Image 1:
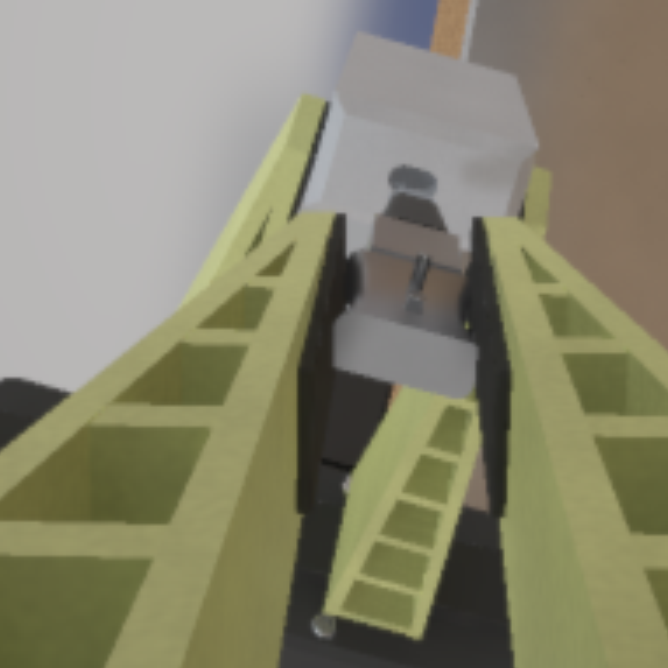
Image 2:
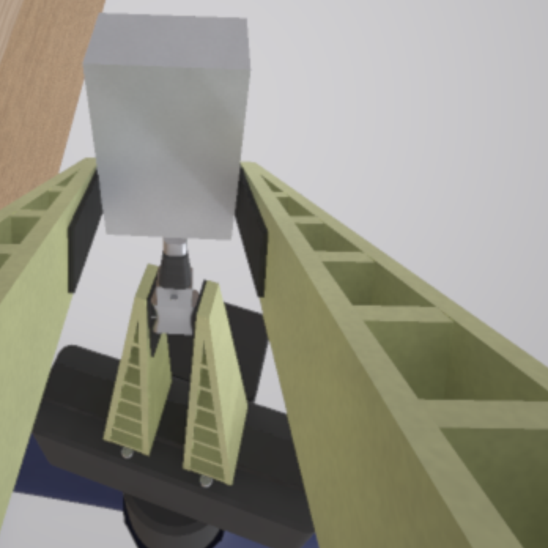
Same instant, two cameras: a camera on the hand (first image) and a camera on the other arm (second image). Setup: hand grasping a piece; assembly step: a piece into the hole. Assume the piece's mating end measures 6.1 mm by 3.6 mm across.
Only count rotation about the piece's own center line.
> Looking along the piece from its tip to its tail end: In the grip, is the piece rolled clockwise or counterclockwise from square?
counterclockwise
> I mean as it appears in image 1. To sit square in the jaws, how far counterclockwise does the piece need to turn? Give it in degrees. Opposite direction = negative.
14
